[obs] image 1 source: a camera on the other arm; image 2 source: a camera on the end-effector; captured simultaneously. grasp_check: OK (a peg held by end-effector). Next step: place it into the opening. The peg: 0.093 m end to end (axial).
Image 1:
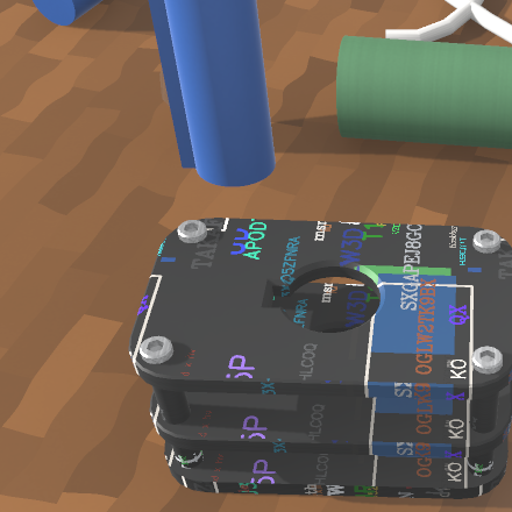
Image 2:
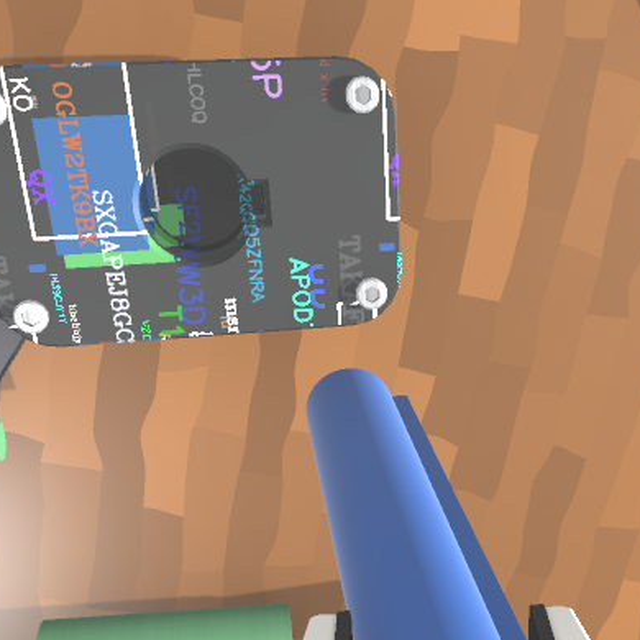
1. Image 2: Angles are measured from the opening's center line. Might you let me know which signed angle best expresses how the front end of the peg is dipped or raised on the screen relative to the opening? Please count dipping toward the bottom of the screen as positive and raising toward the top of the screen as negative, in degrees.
-3°
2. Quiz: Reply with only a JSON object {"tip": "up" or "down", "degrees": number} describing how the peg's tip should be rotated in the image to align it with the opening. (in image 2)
{"tip": "down", "degrees": 3}
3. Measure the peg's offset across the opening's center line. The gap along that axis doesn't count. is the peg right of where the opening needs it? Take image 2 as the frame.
yes
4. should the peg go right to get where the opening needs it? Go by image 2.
no
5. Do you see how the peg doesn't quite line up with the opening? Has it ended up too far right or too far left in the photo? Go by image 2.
It's ended up too far right.
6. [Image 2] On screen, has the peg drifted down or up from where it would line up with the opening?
Down
